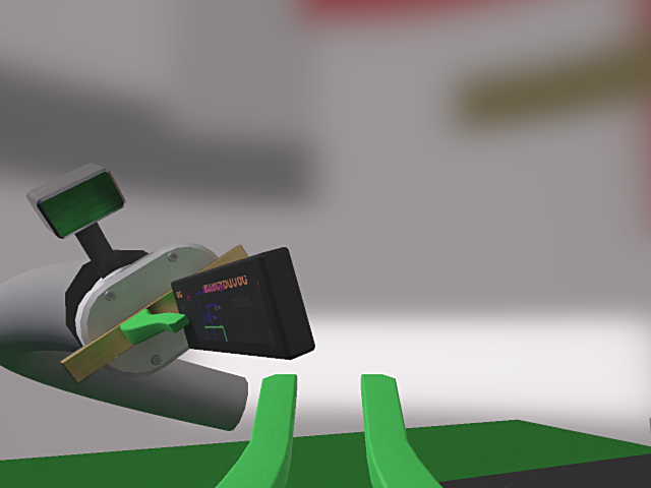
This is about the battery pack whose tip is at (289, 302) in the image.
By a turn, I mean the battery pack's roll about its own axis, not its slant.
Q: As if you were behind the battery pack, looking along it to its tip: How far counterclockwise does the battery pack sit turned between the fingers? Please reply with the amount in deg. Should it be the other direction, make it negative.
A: 18

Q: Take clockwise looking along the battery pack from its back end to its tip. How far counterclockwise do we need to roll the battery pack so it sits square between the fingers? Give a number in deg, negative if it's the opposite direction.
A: -18
